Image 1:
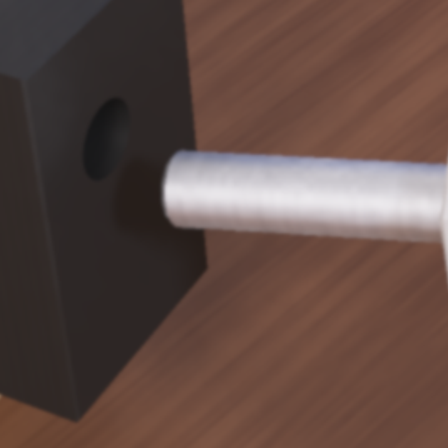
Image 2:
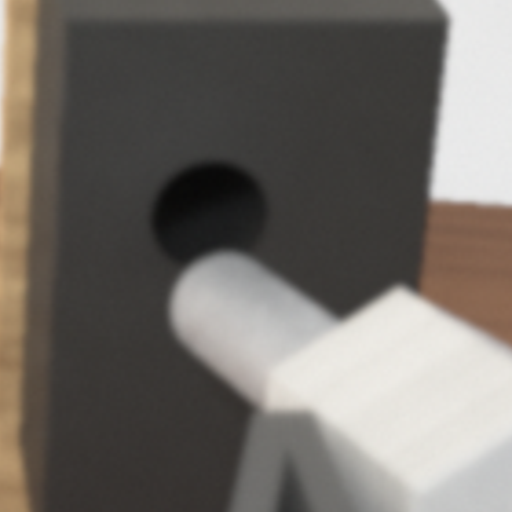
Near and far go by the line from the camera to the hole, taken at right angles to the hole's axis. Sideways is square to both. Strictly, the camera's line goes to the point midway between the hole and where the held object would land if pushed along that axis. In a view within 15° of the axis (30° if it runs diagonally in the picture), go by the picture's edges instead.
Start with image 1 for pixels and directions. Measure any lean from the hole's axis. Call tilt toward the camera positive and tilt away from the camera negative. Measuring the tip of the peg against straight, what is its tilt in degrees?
+4°
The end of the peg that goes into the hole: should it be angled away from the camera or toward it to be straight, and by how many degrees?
Away from the camera, 4°
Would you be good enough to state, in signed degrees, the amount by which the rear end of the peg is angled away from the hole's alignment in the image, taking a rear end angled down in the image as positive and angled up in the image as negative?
-14°
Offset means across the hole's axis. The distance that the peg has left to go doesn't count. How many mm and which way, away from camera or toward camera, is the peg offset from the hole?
3.1 mm away from the camera.
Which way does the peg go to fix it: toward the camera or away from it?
Toward the camera, 3.1 mm.
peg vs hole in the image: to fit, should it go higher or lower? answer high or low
high
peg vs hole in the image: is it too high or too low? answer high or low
low
